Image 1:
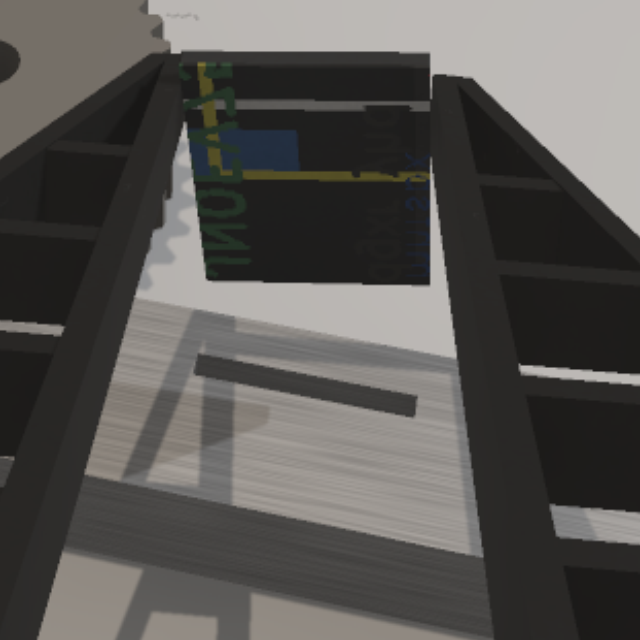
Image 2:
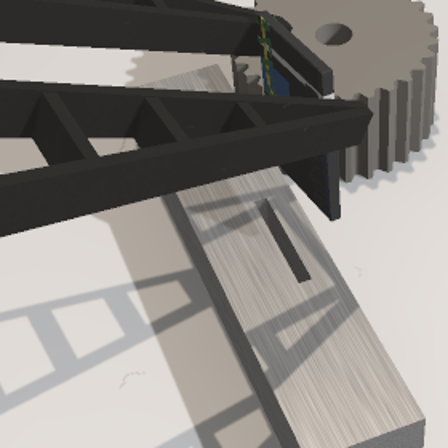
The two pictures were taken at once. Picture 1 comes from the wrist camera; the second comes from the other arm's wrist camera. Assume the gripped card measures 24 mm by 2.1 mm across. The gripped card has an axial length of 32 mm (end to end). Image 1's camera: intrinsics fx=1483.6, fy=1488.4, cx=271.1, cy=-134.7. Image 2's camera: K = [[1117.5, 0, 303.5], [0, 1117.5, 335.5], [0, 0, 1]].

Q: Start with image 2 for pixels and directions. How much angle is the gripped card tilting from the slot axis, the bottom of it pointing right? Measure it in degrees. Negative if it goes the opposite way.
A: +1

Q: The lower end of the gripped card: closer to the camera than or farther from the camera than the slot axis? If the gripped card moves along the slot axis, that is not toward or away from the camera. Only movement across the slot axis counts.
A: farther

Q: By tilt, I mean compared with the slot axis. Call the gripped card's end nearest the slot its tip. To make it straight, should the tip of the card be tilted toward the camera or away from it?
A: The tip should be tilted 6° away from the camera.

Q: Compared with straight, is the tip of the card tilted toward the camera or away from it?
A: The tip is tilted 6° toward the camera.

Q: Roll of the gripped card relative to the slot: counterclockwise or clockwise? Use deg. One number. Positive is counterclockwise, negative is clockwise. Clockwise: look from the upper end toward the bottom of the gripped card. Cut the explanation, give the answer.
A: +7

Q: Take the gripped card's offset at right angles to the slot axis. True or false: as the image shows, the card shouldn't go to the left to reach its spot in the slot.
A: False
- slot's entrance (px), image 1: (304,385)
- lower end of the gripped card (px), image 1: (317,276)
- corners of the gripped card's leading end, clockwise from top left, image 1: (208,266), (429,271), (429,287), (206,282)
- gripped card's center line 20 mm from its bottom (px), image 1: (309,146)
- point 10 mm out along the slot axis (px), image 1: (309,329)
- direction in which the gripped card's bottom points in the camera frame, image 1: [0.06, 0.81, 0.58]
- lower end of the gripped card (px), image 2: (305,187)
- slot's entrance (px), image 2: (282,239)
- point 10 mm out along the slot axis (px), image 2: (279,202)
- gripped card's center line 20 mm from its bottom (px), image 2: (297,99)
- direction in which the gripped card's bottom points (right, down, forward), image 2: [0.07, 0.70, 0.71]
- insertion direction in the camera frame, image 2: [0.04, 0.63, 0.78]
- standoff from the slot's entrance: 11.8 mm
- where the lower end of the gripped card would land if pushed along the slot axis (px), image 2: (307,230)
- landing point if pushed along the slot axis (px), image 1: (312,342)
